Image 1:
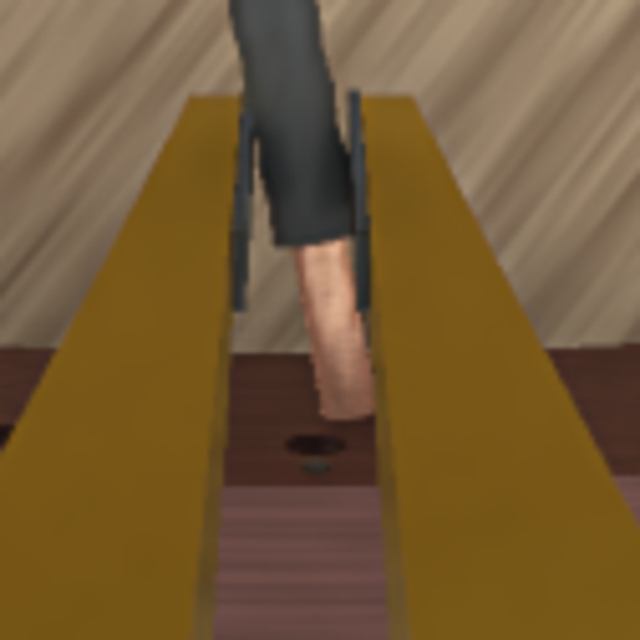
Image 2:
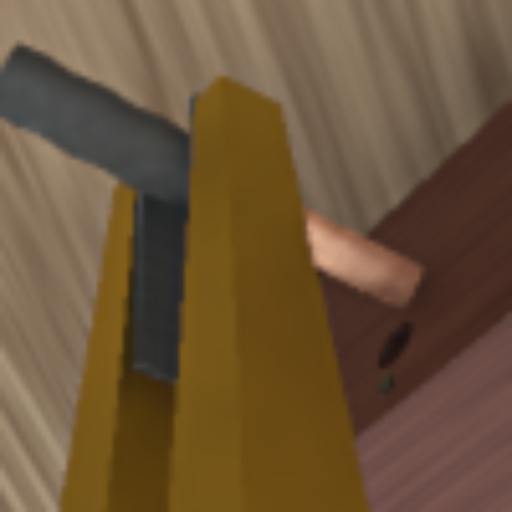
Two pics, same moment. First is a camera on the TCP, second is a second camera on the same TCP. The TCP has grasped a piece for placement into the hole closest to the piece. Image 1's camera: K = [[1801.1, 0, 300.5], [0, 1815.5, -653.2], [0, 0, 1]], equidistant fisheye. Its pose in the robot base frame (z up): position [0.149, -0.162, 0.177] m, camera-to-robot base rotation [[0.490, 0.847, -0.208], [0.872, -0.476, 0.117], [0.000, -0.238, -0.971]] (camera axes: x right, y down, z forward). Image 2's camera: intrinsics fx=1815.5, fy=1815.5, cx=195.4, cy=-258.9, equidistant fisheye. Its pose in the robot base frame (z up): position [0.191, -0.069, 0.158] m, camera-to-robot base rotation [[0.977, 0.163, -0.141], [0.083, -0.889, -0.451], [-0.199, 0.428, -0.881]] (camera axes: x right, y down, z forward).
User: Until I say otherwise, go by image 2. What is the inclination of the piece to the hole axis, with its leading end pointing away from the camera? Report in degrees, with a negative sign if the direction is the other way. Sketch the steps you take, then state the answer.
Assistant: If it were straight, the piece would be seen about 69° from end-on
It's seen about 78° from end-on
Its back end leans 78 - 69 = 9° away from the camera, so its leading end points toward the camera
So: -9
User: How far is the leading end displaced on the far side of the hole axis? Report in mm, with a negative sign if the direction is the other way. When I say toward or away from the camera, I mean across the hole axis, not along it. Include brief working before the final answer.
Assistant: Image 2: leading end at [411, 287], hole at [395, 345]
Image 1: leading end at [351, 411], hole at [315, 444]
Let g be the gap along the axis, d the offset away from image 2's camera, and s the offset downward in image 2
s ≈ -5.3 mm
In image 2 it looks 1.7 mm out along the axis: 0.93 g + 0.37 d + 0.01 s = 1.7
In image 1 it looks 2.9 mm across the axis (right is positive): -0.64 d - 0.77 s = 2.9
Solving: g = 1.2 mm, d = 1.8 mm
So: 1.8
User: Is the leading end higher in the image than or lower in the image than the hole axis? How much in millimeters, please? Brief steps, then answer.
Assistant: Leading end at [411, 287], hole at [395, 345]
Gap along the axis ≈ 1.1 mm
Pushed straight in, it lands at [420, 292]
Its miss has a component of 57.7 px up in the image
Scale that way ≈ 10.83 px/mm
Offset = 57.7 / 10.83 = 5.3 mm
So: higher, 5.3 mm
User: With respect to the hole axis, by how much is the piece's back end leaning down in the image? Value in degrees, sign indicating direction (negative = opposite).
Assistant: 6
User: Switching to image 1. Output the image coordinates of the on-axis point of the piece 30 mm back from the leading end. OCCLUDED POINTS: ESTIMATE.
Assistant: [283, 60]
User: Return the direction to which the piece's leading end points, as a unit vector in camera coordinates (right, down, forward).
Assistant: [0.18, 0.94, -0.29]
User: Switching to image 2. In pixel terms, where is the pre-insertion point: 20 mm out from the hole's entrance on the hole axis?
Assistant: [217, 232]
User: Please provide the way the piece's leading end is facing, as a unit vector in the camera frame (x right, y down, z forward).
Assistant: [0.88, 0.47, -0.04]
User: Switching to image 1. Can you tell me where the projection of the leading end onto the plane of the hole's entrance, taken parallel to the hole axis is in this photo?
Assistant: [351, 424]
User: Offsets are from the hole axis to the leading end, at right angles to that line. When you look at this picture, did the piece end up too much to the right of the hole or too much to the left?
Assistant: right
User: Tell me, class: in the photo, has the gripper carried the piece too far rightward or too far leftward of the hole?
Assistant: It has carried it too far rightward.
